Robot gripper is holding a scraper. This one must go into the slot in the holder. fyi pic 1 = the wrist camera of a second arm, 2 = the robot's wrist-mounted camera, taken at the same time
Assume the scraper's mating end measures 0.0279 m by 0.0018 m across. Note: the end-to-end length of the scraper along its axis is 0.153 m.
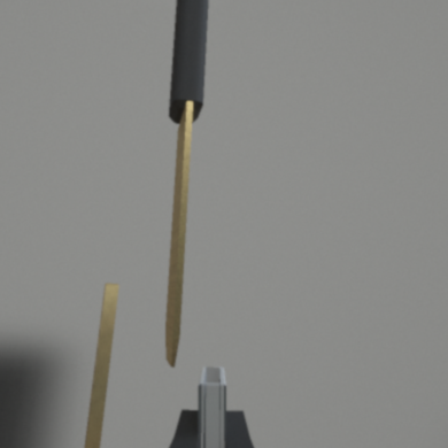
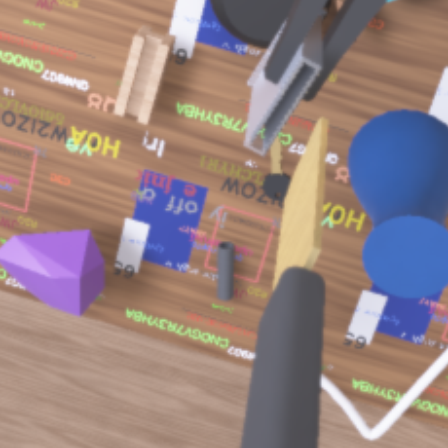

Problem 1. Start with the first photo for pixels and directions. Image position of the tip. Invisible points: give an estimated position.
(170, 363)

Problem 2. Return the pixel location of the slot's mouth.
(212, 374)

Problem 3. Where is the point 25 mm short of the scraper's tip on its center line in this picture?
(175, 271)

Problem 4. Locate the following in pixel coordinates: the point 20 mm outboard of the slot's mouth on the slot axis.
(212, 296)

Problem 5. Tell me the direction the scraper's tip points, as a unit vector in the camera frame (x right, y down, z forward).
[-0.05, 0.97, -0.25]

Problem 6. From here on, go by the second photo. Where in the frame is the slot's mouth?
(282, 108)

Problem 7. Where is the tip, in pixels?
(307, 147)

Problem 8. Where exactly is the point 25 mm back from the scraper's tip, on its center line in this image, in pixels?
(303, 190)

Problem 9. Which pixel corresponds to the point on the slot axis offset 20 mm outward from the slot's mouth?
(280, 140)

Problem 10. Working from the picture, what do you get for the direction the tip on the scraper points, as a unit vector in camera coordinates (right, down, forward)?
[0.14, -0.37, 0.92]

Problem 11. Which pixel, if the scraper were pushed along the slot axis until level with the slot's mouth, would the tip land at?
(307, 144)

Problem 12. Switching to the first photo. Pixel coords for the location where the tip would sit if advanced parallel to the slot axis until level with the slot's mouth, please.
(169, 370)

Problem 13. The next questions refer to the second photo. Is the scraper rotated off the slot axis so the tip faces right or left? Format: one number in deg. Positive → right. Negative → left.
2

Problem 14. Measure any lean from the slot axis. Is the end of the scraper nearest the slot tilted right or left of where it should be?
right

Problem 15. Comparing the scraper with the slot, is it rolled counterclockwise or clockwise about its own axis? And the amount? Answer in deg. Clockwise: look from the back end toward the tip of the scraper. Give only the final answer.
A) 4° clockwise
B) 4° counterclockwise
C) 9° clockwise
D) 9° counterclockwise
D

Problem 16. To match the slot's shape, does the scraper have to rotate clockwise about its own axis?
yes

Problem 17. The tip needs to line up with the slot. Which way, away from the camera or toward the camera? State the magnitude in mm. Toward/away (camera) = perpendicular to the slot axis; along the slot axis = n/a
11.2 mm toward

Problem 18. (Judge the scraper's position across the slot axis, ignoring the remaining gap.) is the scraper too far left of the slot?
no

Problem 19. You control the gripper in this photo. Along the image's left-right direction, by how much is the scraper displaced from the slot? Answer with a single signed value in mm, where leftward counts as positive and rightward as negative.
-7.4 mm
